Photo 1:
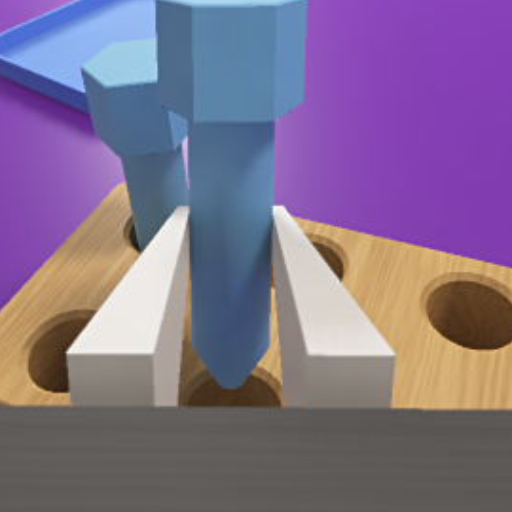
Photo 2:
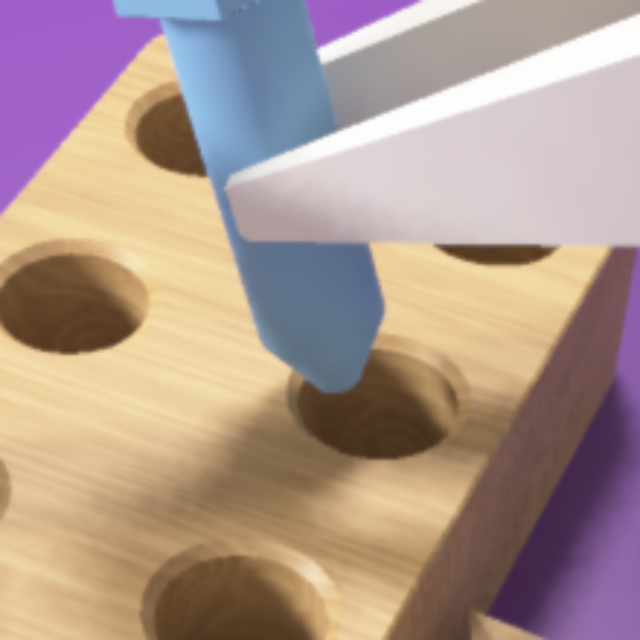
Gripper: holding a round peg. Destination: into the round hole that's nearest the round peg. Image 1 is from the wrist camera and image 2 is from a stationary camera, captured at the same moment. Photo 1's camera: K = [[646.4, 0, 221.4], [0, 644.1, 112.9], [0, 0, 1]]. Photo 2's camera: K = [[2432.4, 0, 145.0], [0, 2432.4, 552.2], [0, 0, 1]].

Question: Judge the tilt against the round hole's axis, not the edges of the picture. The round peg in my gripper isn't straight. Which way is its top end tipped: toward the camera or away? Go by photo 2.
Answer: Away from the camera.

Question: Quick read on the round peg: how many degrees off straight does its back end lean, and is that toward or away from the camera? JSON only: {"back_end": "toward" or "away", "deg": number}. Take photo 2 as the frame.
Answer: {"back_end": "away", "deg": 3}

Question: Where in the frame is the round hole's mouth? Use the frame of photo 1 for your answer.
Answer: (232, 410)

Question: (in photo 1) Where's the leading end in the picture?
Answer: (230, 379)

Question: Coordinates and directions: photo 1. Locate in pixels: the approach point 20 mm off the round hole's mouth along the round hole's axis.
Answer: (226, 359)

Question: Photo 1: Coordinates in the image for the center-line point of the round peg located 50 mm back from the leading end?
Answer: (230, 201)

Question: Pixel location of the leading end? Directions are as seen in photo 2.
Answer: (338, 378)

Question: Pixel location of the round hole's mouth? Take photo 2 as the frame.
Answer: (378, 394)

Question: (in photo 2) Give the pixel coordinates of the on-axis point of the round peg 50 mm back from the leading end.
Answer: (261, 109)

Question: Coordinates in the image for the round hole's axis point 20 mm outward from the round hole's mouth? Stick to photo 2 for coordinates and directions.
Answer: (386, 297)

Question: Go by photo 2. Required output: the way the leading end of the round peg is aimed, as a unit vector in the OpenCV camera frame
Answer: [0.27, 0.72, 0.64]

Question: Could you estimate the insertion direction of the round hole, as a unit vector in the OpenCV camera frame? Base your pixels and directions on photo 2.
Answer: [0.01, 0.68, 0.73]

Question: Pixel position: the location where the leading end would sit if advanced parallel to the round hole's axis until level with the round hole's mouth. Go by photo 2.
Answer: (337, 395)

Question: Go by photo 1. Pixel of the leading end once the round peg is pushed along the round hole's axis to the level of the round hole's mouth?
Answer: (231, 388)

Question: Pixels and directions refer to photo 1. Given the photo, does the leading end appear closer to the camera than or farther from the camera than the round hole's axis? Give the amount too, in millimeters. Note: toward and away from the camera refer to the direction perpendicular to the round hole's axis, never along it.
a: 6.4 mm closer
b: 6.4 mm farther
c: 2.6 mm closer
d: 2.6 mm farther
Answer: b

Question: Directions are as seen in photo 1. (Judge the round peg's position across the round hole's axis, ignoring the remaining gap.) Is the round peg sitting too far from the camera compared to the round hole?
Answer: Yes
